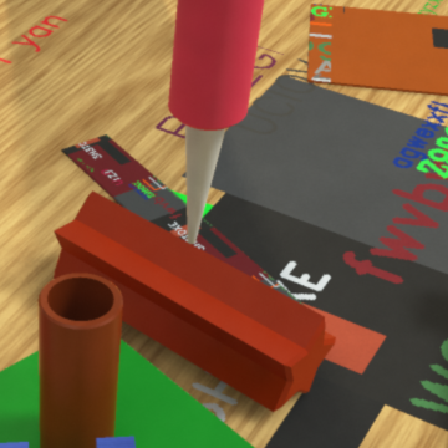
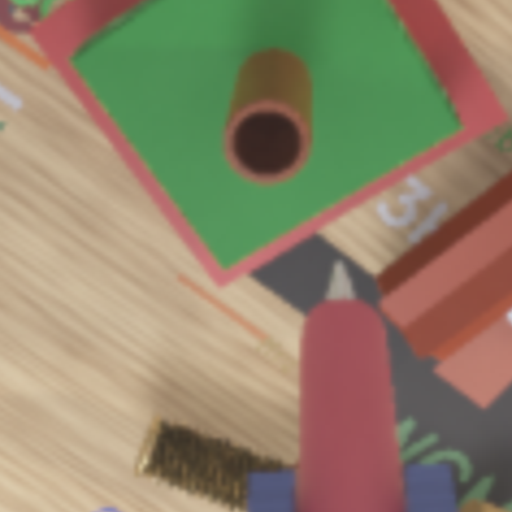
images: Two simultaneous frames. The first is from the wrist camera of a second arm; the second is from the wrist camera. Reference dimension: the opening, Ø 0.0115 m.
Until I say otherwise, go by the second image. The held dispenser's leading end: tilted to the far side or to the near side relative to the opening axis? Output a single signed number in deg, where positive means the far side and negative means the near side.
0
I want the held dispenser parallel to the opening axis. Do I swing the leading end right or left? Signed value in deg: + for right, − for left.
0
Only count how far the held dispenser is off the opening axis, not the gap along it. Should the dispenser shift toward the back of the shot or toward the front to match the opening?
Toward the front
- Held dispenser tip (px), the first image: [191, 241]
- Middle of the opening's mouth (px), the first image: [80, 298]
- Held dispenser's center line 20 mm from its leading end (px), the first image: [203, 145]
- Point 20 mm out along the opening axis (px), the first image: [83, 202]
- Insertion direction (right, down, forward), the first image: [-0.01, 0.68, 0.73]
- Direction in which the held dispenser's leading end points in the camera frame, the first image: [-0.01, 0.68, 0.73]
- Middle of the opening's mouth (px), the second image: [266, 143]
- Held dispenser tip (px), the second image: [339, 266]
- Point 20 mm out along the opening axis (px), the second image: [262, 182]
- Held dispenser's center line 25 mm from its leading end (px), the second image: [342, 330]
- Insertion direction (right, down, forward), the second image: [-0.03, -0.51, 0.86]
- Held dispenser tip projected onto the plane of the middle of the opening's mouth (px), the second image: [339, 263]
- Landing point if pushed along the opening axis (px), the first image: [190, 247]
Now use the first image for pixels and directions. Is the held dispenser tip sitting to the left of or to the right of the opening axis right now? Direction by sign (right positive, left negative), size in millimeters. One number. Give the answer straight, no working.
19
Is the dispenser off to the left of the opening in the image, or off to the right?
It's off to the right.
